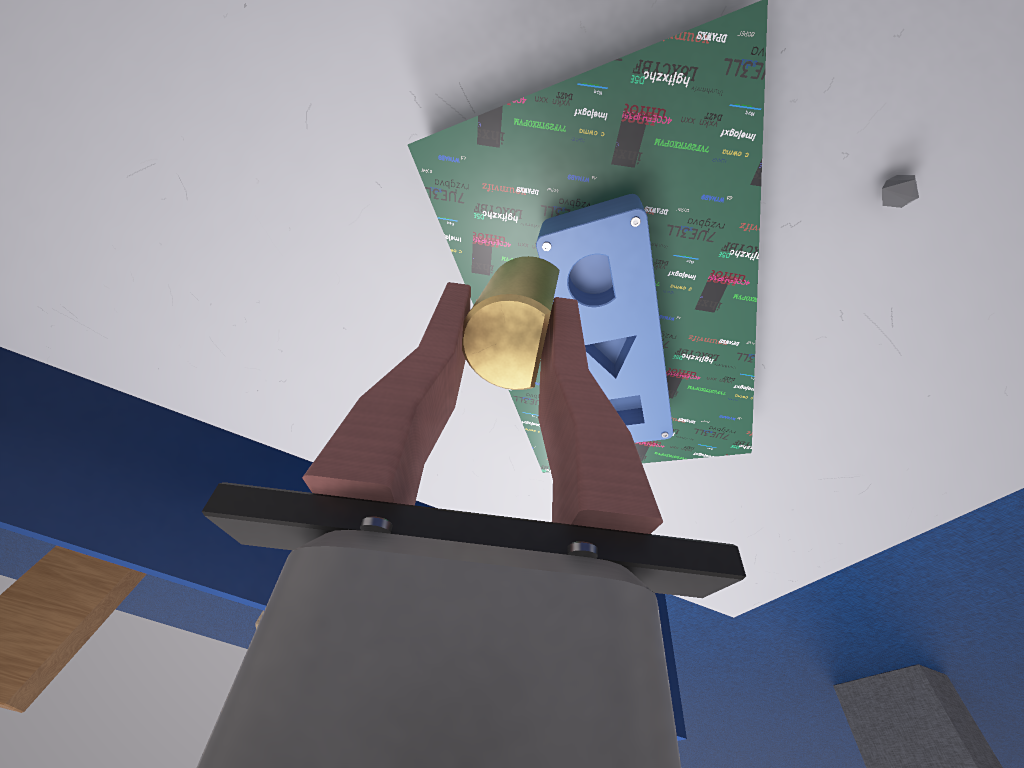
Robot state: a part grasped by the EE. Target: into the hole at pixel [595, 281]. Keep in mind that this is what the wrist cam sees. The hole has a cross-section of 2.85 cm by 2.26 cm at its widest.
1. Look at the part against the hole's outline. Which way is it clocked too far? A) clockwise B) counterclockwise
A
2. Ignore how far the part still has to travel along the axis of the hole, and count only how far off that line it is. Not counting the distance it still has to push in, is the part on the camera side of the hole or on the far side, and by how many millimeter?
On the camera side, 28.3 mm.
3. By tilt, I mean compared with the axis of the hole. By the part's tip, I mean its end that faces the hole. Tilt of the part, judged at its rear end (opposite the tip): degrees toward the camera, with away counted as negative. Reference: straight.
4°
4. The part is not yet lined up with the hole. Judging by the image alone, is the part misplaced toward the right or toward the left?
Toward the left
